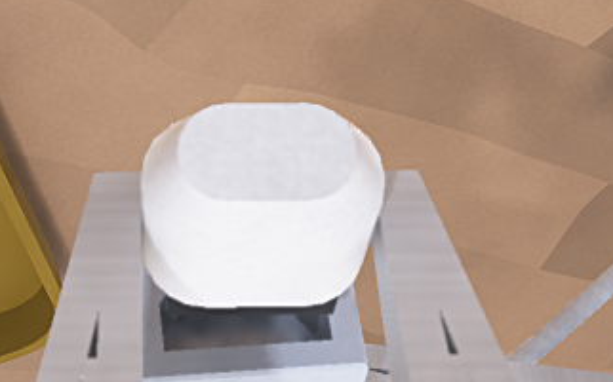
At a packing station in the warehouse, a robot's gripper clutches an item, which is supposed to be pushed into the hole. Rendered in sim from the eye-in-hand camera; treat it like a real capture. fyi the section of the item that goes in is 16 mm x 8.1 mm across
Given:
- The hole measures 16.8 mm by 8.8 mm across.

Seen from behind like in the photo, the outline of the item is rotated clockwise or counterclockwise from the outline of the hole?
clockwise
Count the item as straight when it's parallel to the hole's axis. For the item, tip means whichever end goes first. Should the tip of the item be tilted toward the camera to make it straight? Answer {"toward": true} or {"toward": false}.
{"toward": true}
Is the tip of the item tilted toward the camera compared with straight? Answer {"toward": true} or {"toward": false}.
{"toward": false}
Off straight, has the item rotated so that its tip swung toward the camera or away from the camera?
Away from the camera
